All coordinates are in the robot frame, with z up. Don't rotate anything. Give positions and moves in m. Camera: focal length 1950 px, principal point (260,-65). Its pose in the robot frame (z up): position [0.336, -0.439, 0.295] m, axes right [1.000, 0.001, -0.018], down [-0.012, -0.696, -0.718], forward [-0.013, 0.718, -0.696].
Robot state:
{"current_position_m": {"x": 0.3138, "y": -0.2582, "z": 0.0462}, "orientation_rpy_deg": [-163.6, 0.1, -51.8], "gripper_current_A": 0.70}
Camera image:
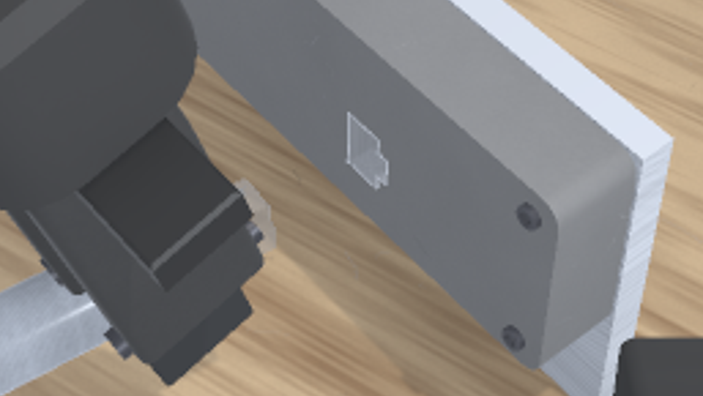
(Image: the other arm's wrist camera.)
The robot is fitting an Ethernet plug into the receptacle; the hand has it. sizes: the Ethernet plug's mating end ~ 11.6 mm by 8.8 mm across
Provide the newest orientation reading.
[-163.6, 0.1, -51.8]
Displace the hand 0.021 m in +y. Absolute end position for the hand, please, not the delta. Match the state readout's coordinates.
{"x": 0.3138, "y": -0.2372, "z": 0.0462}
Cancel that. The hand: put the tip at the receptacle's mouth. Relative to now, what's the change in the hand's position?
{"x": 0.0173, "y": 0.0161, "z": -0.0042}
